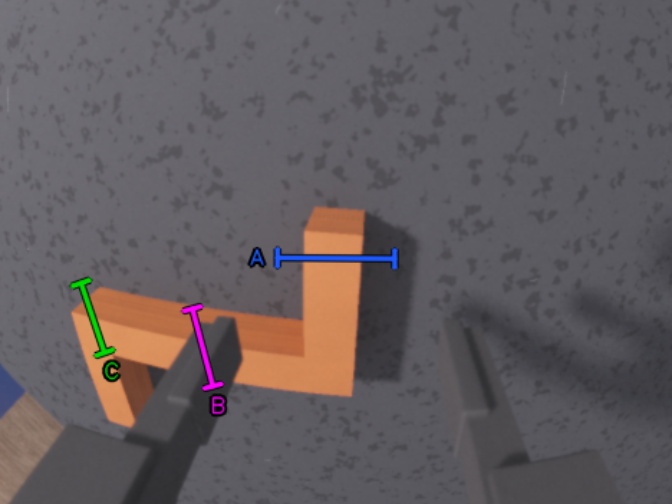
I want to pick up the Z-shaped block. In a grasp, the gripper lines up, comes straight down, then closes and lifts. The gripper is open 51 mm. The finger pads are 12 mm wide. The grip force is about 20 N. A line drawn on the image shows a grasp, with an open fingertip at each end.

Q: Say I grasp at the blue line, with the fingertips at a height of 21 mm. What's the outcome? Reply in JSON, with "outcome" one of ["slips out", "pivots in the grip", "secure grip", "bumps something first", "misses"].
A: {"outcome": "secure grip"}
